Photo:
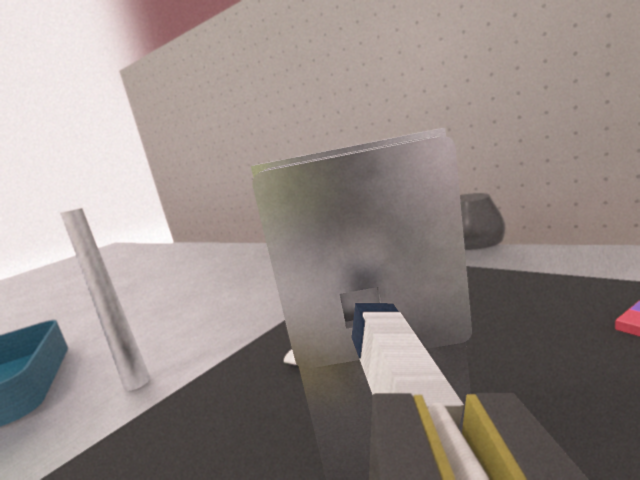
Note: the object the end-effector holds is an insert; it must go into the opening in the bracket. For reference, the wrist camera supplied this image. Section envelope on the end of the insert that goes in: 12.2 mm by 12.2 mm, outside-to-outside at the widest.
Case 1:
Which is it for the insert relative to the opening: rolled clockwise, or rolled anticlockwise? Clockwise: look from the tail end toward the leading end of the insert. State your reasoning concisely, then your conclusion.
Across its leading end, its midline runs from (353, 319) to (389, 319)
Matched to the opening, that would run from (354, 323) to (389, 315)
So it's rolled about 15° clockwise
So: Clockwise
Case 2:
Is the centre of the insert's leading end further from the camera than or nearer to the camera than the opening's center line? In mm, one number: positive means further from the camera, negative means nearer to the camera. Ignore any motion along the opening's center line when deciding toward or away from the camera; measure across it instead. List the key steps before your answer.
Leading end at (371, 319), opening at (362, 308)
Gap along the axis ≈ 13.8 mm
Pushed straight in, it lands at (366, 301)
Its miss has a component of 5.9 px nearer to the camera
Scale that way ≈ 2.57 px/mm
Offset = 5.9 / 2.57 = 2.3 mm
So: -2.3
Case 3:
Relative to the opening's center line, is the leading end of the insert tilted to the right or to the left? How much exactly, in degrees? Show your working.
Leading end at (371, 319)
30 mm back along its center line: (403, 381)
If it were straight, that would be at (388, 379)
The difference has a component of 14.2 px to the right
At about 4.22 px/mm, that's 14.2 / 4.22 = 3.4 mm
Its tail end leans asin(3.4 / 30) = 7° that way, so its leading end points to the left
So: Left, 7°
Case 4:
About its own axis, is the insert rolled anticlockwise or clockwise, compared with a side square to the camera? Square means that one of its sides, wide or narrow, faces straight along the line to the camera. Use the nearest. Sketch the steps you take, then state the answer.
Across its leading end, its midline runs from (353, 319) to (389, 319)
Square to the camera, that would run from (355, 327) to (388, 311)
So it's rolled about 30° clockwise
So: Clockwise
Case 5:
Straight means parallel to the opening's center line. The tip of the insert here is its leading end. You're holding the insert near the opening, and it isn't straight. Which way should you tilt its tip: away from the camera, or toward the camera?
away
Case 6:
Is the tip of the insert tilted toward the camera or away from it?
toward
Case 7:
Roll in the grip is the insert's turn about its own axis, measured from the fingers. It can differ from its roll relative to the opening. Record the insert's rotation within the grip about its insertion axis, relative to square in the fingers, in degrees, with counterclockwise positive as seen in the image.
-4°
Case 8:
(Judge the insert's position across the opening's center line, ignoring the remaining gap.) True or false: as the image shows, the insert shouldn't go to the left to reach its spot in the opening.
False
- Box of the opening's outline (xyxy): [339, 287, 384, 328]
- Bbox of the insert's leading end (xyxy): [352, 302, 391, 335]
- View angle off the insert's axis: 33°
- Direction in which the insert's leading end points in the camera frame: [-0.12, -0.29, 0.95]
